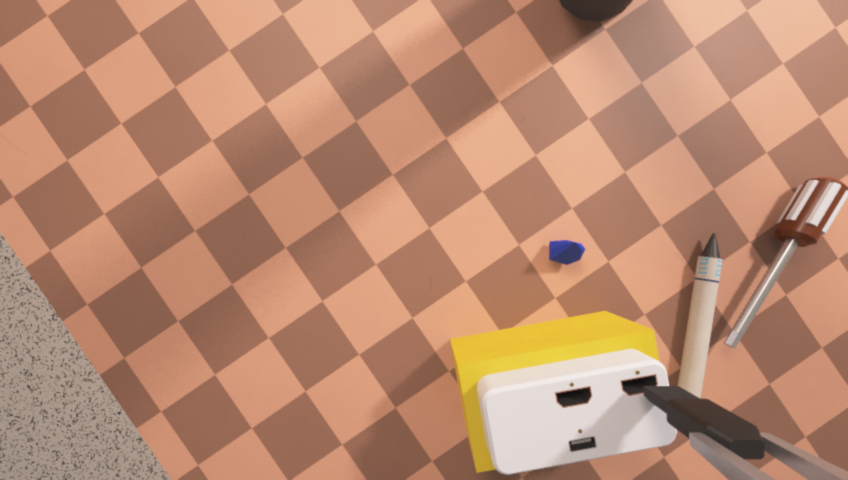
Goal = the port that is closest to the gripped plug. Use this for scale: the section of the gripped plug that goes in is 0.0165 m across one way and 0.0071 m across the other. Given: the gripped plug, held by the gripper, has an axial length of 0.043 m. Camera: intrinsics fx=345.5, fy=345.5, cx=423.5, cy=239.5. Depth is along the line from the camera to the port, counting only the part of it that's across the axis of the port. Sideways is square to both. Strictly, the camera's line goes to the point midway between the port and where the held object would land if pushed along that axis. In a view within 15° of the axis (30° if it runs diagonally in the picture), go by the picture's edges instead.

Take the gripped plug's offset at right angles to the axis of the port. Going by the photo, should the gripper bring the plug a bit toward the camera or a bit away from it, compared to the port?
A bit toward the camera, 5.9 mm.
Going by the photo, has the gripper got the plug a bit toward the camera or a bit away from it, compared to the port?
A bit away from the camera, 5.9 mm.
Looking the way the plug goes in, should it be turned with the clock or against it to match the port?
Against it
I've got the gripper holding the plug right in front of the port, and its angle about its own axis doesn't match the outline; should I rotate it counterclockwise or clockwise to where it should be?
Rotate it 10° counterclockwise.
